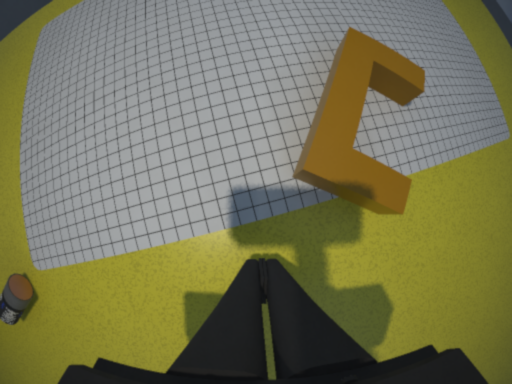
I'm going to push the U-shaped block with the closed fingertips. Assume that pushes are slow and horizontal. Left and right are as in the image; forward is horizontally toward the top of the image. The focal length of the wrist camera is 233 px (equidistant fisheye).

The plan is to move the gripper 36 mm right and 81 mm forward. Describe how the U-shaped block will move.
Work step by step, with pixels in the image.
The push goes from [261, 270] to [326, 117].
In the image, it goes mostly up.
The center of mass is at [360, 110].
The push's line passes left of the center of mass.
Pushing up, left of the center of mass, turns it clockwise.
Answer: It slides, and turns clockwise by about 10° (seen from above).
